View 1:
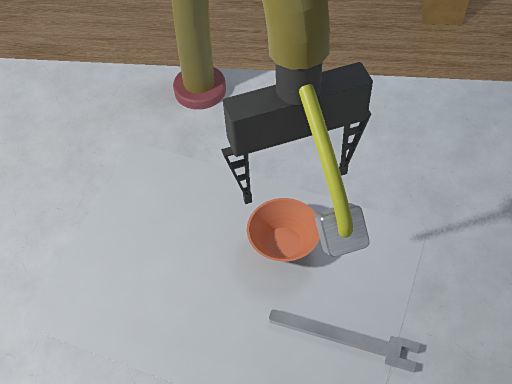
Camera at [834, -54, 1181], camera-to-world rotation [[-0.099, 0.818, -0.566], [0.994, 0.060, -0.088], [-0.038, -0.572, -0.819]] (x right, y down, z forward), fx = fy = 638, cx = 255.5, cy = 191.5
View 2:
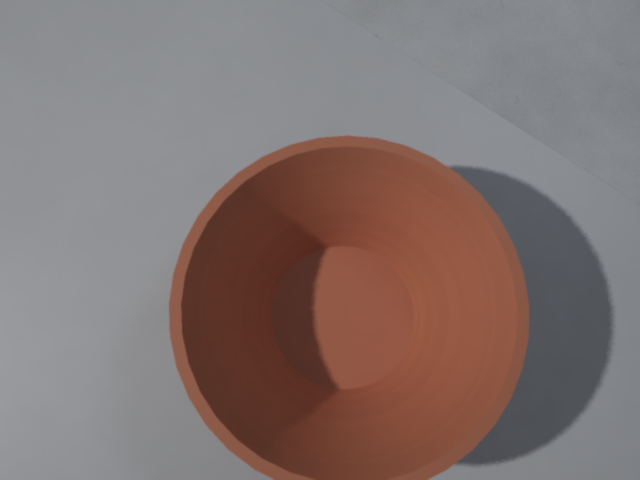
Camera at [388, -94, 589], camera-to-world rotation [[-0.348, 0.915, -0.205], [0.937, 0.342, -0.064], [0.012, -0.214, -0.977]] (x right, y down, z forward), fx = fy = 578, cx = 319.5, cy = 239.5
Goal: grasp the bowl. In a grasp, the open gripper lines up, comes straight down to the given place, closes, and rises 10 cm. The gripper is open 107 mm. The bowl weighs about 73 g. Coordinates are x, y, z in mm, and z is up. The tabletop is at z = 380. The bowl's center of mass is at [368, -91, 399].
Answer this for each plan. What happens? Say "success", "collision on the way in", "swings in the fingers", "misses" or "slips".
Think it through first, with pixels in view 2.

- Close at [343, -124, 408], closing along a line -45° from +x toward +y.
Open fingertips: [119, 267] and [421, 136]
Their height above the table: 28 mm
Way in: clear.
The fingers overlap it by 14 mm from their tips.
They meet a corner or a slope.
That's too steep for friction to hold.
Answer: slips
